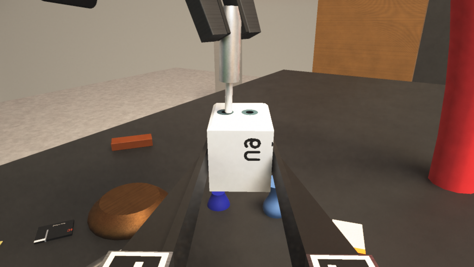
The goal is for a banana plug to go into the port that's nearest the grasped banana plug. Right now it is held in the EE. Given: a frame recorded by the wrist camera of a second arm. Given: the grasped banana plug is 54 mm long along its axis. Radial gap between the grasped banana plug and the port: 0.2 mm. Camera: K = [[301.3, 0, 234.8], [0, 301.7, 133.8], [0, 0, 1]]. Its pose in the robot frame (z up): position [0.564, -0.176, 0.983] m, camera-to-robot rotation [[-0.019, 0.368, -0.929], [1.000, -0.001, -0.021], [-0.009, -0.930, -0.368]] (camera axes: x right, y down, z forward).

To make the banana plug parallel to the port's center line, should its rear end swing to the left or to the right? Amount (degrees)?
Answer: 2° left

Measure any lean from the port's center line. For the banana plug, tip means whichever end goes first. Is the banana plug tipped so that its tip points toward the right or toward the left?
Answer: Its tip points toward the left.

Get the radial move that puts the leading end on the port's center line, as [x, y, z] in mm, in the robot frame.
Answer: [-2.0, -1.8, 0.1]

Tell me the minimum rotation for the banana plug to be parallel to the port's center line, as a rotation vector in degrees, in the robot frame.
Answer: [2, 1, 0]

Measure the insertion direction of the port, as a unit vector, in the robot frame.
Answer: [-0.05, -0.01, -1.00]

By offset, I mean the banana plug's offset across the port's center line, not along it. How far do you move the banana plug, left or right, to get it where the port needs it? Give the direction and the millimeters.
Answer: 2 mm left

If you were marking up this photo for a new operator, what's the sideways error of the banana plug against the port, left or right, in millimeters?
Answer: Right, 2 mm

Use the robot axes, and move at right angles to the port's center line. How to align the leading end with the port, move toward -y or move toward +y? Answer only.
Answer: -y

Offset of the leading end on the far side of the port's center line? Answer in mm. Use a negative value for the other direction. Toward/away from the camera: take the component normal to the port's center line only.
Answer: -2
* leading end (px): (228, 112)
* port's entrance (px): (225, 112)
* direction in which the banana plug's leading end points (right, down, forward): [-0.03, 0.92, 0.39]
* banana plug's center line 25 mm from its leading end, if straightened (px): (228, 67)
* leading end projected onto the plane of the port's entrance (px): (228, 113)
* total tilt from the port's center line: 2°
